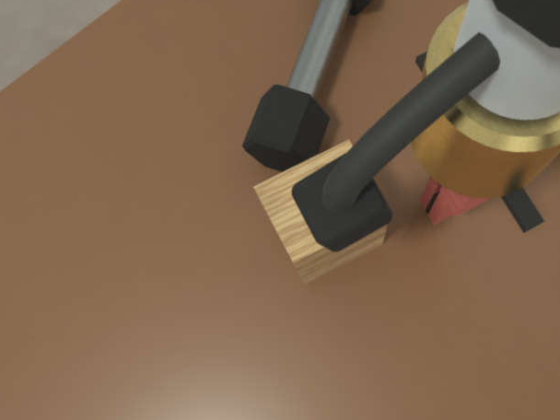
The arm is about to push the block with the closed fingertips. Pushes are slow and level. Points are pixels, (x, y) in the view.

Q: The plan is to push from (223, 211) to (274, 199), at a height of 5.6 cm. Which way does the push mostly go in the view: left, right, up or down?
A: right

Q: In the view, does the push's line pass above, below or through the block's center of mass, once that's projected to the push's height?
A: Above it

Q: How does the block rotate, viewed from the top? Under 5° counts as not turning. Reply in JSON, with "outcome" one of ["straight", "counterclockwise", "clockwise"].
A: {"outcome": "clockwise"}
